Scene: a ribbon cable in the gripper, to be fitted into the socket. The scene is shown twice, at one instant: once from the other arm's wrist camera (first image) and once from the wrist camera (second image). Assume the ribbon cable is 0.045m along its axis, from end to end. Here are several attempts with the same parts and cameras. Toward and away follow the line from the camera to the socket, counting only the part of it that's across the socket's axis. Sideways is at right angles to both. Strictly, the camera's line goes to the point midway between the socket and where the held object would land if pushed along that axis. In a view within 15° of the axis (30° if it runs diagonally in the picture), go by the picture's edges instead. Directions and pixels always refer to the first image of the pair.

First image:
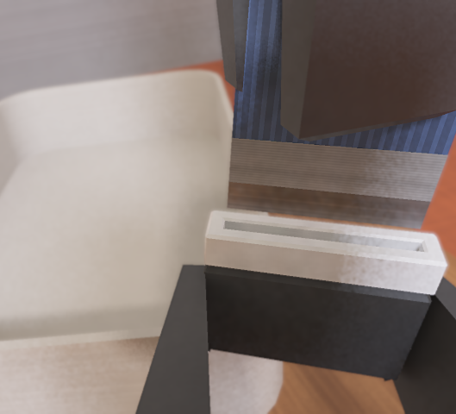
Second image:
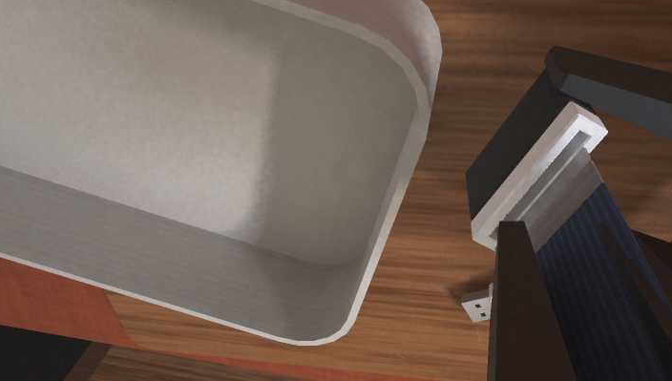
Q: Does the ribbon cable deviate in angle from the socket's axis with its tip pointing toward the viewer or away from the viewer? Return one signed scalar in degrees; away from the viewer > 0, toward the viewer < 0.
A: 0

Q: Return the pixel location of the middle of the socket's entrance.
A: [319, 233]

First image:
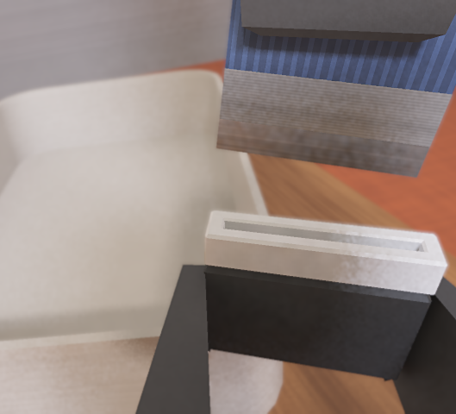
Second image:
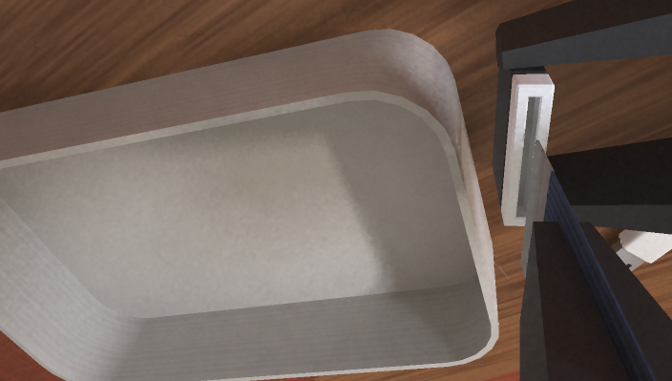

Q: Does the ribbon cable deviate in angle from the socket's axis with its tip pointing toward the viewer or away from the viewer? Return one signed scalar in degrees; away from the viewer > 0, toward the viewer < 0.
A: +1

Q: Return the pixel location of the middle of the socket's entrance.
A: [319, 233]
